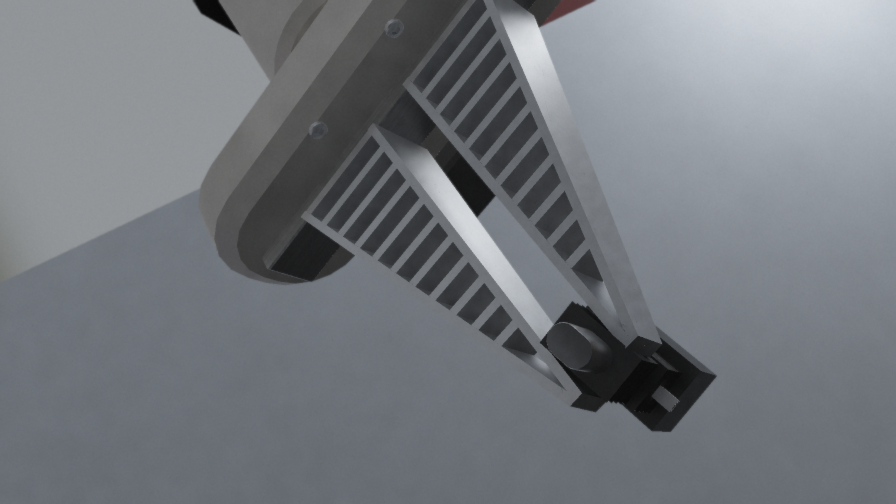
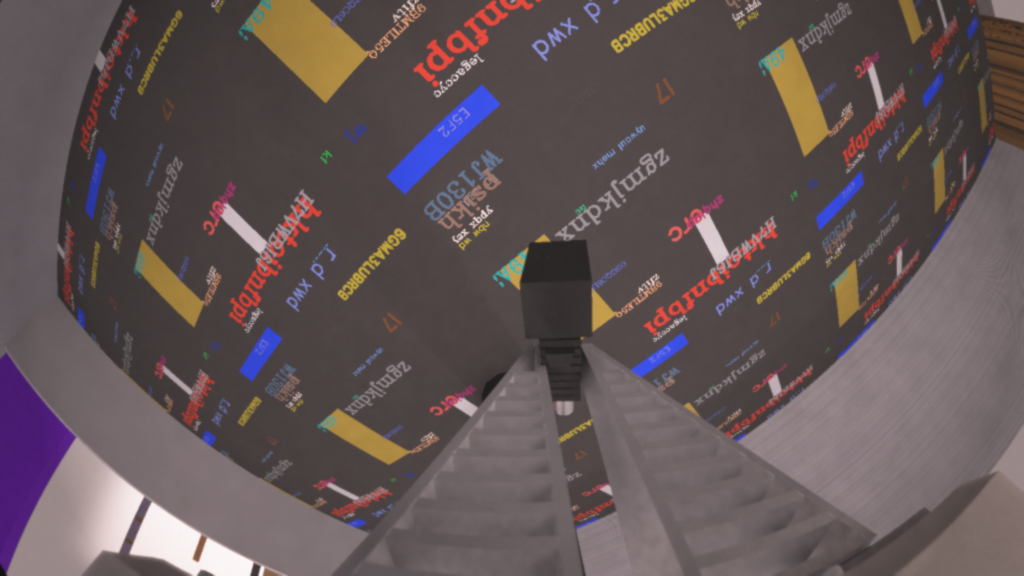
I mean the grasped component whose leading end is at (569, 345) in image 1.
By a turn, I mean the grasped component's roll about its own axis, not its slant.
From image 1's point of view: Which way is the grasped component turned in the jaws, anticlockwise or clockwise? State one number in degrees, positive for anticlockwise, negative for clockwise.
+7

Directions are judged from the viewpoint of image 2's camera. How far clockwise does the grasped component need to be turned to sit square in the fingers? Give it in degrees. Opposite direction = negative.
-7

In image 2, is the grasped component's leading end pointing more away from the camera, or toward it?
Away

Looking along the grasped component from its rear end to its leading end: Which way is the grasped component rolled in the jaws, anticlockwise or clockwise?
Clockwise

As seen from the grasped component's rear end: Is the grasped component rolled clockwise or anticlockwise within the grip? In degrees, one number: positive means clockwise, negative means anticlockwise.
+7
